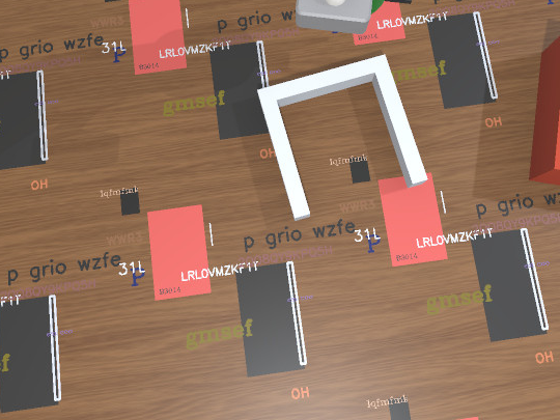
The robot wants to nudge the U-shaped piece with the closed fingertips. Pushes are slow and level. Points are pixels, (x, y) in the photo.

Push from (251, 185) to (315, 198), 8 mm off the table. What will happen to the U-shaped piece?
It slides, and turns counterclockwise by about 15° (seen from above).
